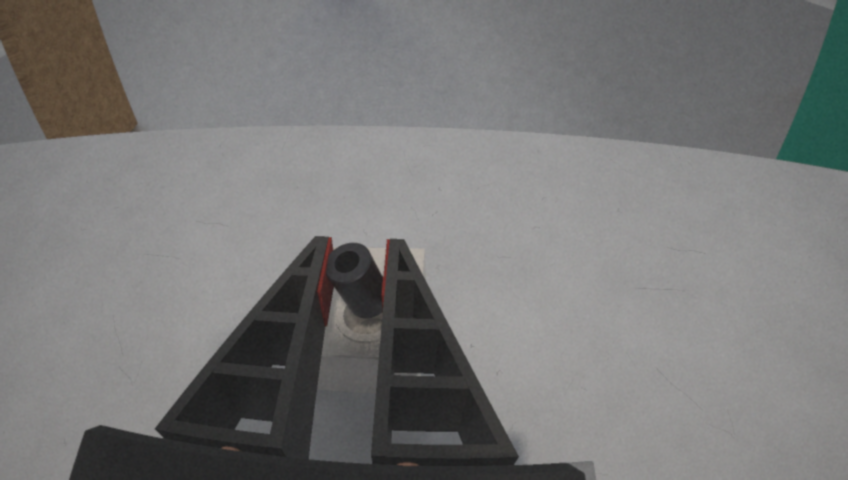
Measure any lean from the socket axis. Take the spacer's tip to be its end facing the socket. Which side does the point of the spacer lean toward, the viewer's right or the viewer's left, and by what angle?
The viewer's right, 12°

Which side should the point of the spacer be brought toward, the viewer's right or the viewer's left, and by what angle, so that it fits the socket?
The viewer's left, 12°

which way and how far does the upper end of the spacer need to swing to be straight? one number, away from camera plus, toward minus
+3°

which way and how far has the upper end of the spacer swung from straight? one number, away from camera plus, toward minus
-3°

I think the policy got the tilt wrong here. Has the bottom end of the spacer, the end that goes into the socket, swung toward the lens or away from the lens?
away

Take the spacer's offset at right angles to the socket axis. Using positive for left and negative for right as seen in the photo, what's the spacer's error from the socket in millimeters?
-1.7 mm

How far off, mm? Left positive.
-1.7 mm

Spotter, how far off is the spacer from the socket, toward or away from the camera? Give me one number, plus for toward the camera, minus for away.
+3.5 mm

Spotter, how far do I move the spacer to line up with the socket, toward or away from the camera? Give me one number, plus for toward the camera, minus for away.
-3.5 mm

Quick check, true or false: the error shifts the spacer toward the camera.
True
